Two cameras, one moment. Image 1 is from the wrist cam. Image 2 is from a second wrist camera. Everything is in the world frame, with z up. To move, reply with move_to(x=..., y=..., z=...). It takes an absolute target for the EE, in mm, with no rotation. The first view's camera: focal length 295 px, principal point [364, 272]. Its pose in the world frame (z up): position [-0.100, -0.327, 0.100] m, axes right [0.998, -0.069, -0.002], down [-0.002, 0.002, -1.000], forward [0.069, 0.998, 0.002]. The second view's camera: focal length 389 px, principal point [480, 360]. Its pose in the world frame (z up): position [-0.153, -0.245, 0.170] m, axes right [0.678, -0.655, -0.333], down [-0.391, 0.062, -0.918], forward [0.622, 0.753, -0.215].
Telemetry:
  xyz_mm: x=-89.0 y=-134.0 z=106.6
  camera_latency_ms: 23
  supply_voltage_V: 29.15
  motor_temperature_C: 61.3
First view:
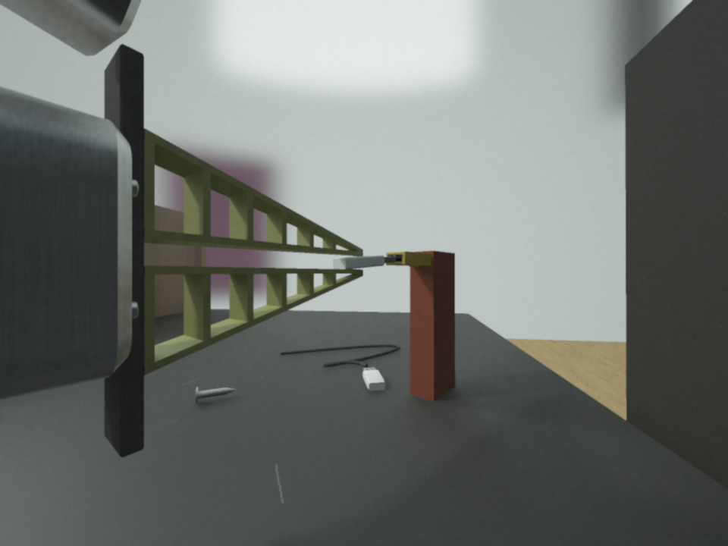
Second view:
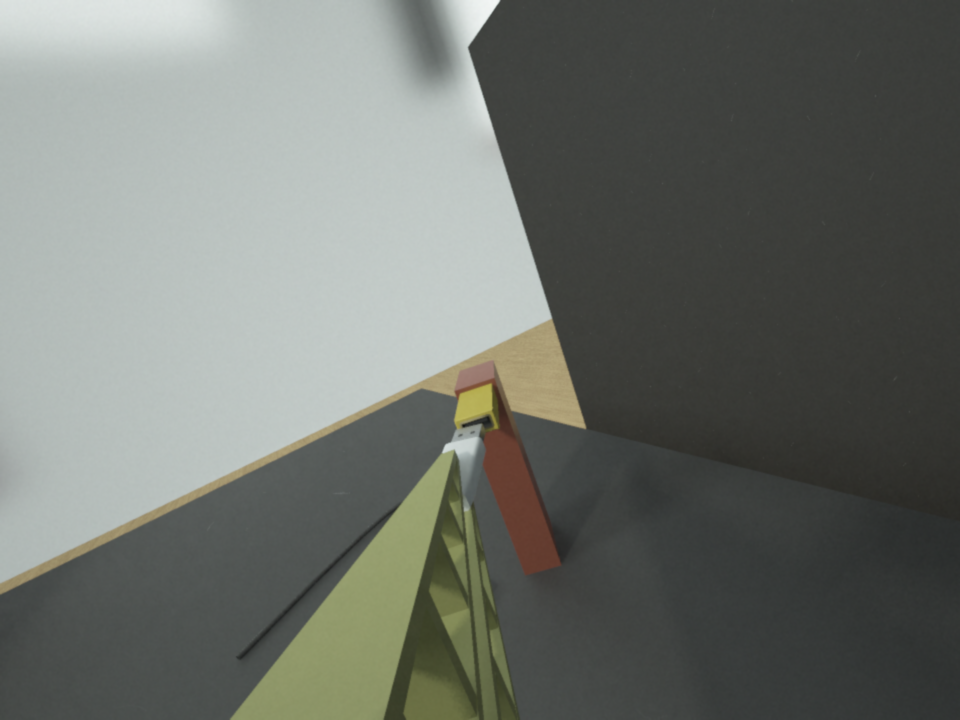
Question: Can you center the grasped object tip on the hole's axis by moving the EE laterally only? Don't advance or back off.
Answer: move_to(x=-87.0, y=-136.0, z=107.3)
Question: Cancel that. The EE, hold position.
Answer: move_to(x=-89.0, y=-134.0, z=106.6)
